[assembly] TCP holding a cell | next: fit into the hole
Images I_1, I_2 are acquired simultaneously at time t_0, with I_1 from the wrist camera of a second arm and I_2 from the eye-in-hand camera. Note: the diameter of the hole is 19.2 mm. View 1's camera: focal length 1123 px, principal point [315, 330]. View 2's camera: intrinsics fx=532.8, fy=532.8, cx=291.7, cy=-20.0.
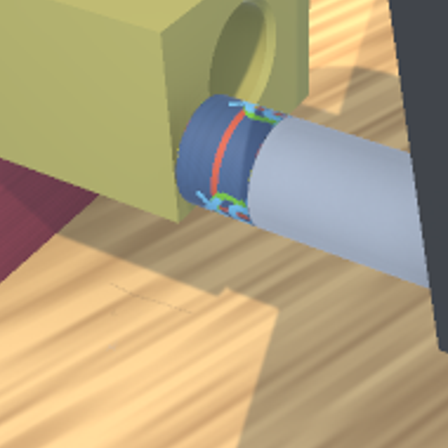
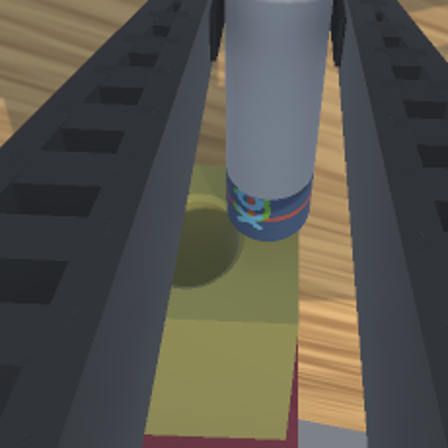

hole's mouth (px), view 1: [243, 61]
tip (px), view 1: [205, 148]
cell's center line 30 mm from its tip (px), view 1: [371, 204]
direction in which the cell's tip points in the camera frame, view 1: [-0.88, -0.34, 0.34]
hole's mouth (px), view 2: [193, 237]
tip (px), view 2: [268, 204]
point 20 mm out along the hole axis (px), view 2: [189, 172]
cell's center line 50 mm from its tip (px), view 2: [278, 15]
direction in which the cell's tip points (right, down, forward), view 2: [-0.06, 0.86, 0.50]
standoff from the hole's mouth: 1.7 mm
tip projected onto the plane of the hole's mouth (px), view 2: [268, 209]
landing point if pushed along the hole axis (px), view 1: [196, 145]
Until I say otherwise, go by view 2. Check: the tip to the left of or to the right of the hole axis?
right
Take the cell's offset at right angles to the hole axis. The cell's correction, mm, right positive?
-16.0 mm
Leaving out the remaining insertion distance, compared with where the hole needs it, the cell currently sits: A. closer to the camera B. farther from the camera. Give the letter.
B
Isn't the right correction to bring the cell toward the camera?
Yes
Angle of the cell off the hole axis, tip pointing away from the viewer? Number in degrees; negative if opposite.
0
